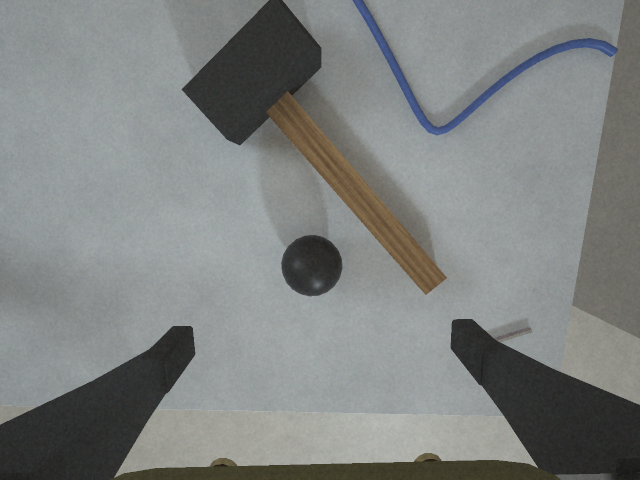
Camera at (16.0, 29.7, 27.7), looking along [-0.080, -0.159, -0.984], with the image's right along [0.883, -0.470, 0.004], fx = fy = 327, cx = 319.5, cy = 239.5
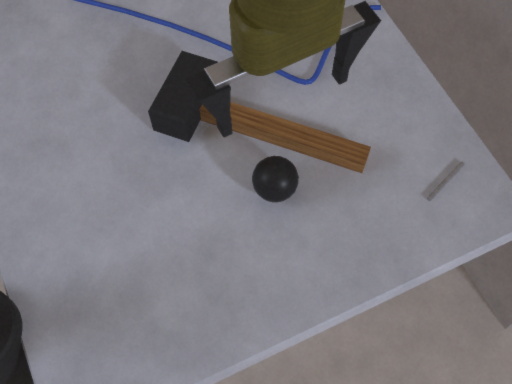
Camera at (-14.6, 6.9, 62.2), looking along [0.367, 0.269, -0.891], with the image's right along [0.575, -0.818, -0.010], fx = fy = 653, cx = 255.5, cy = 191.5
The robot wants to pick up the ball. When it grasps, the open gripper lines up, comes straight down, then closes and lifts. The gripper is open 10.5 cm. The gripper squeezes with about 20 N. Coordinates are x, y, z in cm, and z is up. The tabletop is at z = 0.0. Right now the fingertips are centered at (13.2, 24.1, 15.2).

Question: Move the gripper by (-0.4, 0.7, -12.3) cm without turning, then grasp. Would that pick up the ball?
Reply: Yes.
